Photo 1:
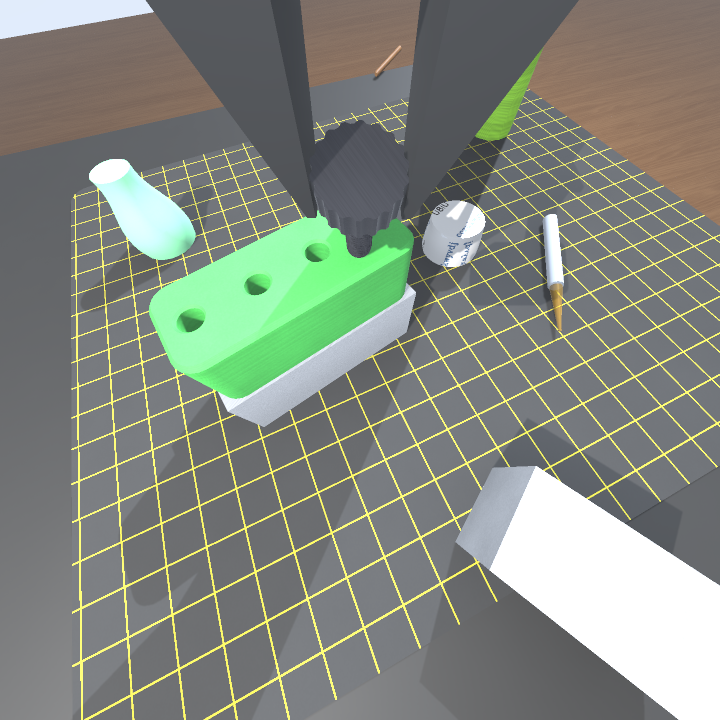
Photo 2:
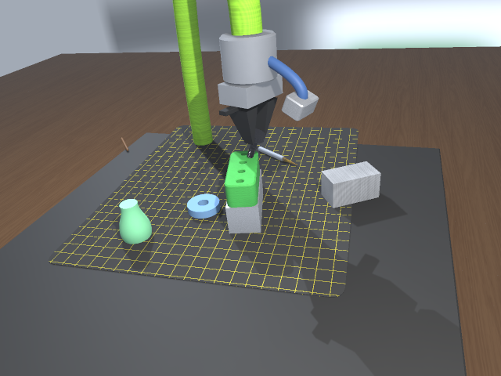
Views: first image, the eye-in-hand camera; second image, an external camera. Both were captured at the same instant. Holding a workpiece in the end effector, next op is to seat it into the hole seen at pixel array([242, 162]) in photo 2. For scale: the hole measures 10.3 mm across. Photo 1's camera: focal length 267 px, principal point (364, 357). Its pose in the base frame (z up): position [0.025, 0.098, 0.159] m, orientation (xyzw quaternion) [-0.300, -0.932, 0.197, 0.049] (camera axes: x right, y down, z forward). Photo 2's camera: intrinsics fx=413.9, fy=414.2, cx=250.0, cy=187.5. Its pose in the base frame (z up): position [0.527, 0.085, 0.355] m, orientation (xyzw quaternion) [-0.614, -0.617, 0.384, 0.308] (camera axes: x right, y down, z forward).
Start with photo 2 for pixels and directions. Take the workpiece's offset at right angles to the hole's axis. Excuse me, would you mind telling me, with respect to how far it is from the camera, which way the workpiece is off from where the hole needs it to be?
Too far from the camera
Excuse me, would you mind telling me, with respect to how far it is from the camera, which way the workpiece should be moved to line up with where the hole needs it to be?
Nearer the camera
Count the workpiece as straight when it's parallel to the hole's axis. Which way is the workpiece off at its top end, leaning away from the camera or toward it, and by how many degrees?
Toward the camera, 14°
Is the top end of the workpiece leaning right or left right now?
Right
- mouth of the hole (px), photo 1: (316, 250)
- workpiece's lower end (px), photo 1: (359, 246)
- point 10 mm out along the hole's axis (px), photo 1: (311, 229)
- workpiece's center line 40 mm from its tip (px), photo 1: (359, 176)
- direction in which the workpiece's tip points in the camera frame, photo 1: [-0.02, 0.01, 1.00]
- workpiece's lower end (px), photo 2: (250, 156)
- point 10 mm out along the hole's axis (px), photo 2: (242, 155)
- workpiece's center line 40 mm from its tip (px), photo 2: (257, 134)
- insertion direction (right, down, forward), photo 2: [0.09, 0.85, 0.51]
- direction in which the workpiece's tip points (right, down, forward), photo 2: [-0.25, 0.70, 0.67]
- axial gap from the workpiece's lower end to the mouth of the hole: 2 mm
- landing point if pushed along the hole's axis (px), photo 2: (250, 157)
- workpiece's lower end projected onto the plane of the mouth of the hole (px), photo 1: (359, 249)
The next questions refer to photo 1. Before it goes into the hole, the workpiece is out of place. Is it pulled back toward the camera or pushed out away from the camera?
Pulled back
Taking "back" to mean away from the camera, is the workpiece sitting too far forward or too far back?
too far forward
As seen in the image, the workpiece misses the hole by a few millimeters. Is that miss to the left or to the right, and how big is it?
To the right, 17 mm
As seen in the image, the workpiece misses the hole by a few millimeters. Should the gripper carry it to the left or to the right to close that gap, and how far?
To the left, 17 mm
